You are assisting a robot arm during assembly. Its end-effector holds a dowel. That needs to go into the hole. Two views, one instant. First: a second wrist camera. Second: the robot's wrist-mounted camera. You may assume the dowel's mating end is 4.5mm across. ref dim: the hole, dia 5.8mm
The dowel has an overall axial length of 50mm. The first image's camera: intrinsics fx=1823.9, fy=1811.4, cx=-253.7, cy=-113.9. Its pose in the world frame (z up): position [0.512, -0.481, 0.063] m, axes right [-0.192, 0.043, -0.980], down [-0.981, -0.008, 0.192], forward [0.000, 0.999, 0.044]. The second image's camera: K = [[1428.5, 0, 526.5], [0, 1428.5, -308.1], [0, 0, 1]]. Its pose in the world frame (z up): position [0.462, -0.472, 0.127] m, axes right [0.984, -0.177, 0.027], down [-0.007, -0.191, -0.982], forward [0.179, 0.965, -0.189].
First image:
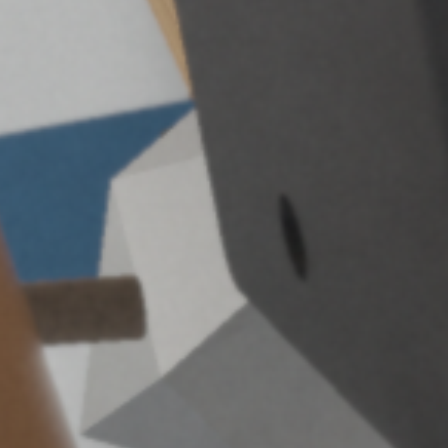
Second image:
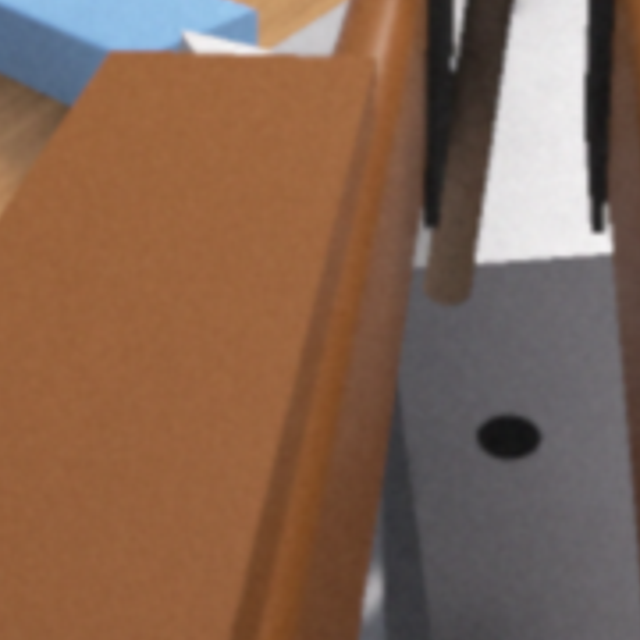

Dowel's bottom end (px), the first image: (140,306)
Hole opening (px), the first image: (293,237)
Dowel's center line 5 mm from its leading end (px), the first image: (68,312)
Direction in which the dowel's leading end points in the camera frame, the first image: [1.00, -0.08, -0.03]
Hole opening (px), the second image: (508,436)
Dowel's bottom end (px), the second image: (446,292)
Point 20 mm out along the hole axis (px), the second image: (514,232)
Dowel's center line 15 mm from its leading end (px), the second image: (468,143)
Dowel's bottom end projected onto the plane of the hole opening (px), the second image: (445,384)
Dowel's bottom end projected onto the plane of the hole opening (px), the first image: (277,281)

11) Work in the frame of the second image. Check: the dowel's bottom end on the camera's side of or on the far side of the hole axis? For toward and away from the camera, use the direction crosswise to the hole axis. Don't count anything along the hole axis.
Far side

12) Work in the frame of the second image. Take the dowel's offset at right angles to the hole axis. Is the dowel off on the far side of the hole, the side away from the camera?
Yes

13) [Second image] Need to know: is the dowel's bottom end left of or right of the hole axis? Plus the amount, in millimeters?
6 mm left

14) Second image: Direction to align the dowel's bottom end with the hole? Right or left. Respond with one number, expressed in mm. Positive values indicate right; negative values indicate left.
6

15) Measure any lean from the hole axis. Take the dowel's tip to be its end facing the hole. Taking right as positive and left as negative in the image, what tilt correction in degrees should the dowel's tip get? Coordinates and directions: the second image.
7°

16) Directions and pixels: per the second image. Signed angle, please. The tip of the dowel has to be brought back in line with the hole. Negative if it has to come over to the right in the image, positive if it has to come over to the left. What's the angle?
-7°

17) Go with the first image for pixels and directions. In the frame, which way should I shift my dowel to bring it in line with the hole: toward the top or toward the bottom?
top

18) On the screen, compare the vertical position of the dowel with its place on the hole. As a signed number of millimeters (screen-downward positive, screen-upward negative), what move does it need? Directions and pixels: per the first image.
-3 mm
